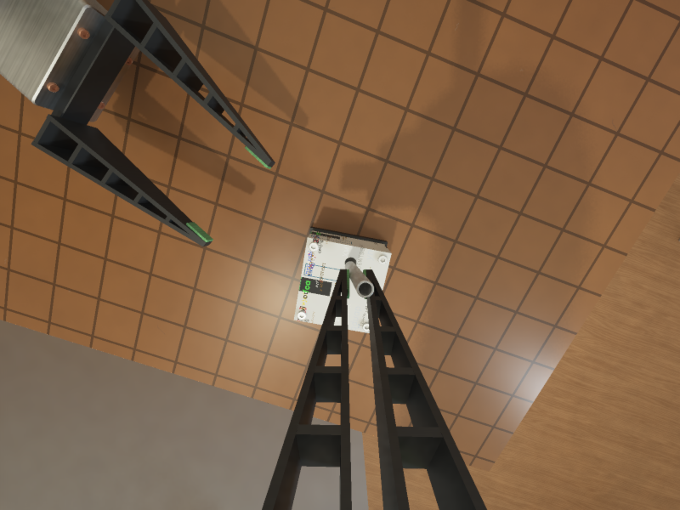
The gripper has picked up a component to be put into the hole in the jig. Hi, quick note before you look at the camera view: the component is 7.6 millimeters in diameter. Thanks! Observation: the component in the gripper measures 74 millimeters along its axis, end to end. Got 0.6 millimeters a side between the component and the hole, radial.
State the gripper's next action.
Swing the component's back end 4 deg left and 8 deg away from the camera, pivoting on its tip. Shift the component 0.5 mm right. Then guide it straight in.
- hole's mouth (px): x=350, y=263
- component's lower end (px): x=350, y=266
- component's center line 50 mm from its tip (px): x=358, y=279
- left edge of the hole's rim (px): x=344, y=263
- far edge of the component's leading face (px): x=350, y=272
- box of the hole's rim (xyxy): [344, 257, 356, 268]
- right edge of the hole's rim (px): x=356, y=262
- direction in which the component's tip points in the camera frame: [-0.05, -0.09, 0.99]
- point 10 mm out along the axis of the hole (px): x=351, y=266

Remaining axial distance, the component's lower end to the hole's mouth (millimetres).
Hard to tell at this size: roughly 3 to 24 mm. A closer look would help.
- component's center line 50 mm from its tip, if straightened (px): x=353, y=293
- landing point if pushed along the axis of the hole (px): x=349, y=263
